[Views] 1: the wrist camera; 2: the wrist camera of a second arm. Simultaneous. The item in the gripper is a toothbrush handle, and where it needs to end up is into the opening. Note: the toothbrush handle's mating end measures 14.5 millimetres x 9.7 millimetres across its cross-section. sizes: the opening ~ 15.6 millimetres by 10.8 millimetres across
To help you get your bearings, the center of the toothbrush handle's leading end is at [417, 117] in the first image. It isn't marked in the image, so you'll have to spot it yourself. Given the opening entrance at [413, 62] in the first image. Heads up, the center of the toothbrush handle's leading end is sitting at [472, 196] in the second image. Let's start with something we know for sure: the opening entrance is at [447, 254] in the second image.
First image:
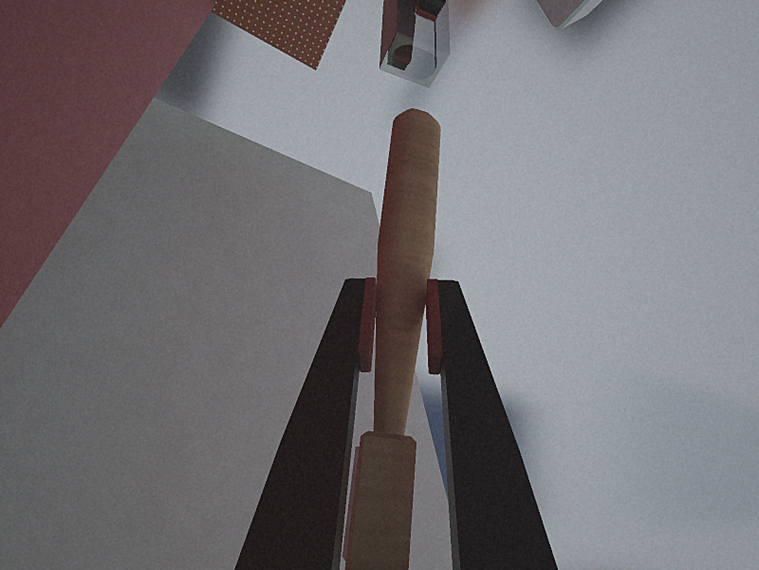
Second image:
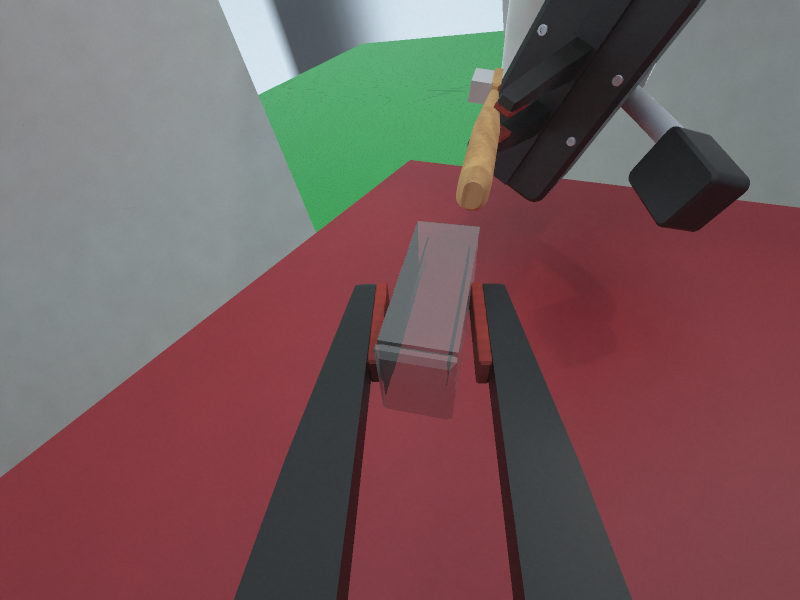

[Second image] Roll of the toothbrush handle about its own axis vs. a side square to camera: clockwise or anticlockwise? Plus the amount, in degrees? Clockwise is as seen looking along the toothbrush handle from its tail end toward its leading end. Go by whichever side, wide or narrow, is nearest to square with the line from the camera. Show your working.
Across its leading end, its midline runs from [462, 194] to [482, 197]
Square to the camera, that would run from [462, 194] to [482, 197]
So it's rolled about 0°
Final answer: 0°
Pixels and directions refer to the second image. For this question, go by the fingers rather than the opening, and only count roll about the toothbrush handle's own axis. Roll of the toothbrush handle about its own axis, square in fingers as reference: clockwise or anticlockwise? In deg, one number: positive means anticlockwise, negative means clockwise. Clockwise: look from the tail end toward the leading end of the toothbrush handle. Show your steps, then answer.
Across its leading end, its midline runs from [462, 194] to [482, 197]
Square in the fingers, that would run from [463, 191] to [481, 200]
So it's rolled about 17° clockwise
Final answer: -17
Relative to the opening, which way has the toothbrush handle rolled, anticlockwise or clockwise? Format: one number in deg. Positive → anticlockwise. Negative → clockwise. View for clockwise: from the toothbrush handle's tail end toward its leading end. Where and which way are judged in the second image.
7
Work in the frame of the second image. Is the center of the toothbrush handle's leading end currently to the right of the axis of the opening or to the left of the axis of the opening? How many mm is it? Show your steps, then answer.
Leading end at [472, 196], opening at [447, 254]
Gap along the axis ≈ 26.9 mm
Pushed straight in, it lands at [459, 256]
Its miss has a component of 12.3 px to the right
Scale that way ≈ 4.09 px/mm
Offset = 12.3 / 4.09 = 3.0 mm
Final answer: 3.0 mm right
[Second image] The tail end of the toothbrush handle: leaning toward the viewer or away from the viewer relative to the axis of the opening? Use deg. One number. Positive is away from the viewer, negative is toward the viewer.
4
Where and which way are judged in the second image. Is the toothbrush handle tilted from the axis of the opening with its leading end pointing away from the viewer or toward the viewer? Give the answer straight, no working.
toward
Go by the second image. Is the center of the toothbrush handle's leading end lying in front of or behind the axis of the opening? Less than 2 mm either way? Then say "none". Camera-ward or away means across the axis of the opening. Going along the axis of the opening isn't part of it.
none
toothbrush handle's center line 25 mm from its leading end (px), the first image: [411, 185]
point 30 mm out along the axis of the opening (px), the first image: [413, 132]
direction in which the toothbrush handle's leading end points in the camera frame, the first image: [0.11, -0.91, 0.40]
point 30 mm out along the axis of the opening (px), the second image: [462, 189]
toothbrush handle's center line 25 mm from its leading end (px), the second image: [480, 159]
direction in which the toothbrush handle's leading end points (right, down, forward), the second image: [-0.23, 0.67, -0.71]
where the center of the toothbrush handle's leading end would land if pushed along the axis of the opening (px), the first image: [418, 55]
